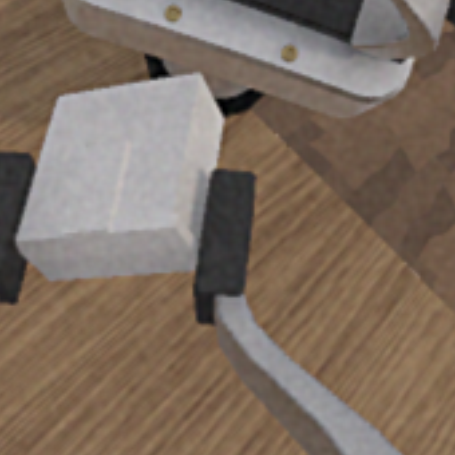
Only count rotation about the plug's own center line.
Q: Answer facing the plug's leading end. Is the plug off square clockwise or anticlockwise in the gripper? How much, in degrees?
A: 19° clockwise
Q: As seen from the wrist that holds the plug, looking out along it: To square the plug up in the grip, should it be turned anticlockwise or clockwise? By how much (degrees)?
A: 19° clockwise
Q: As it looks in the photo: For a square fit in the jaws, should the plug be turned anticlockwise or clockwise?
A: clockwise
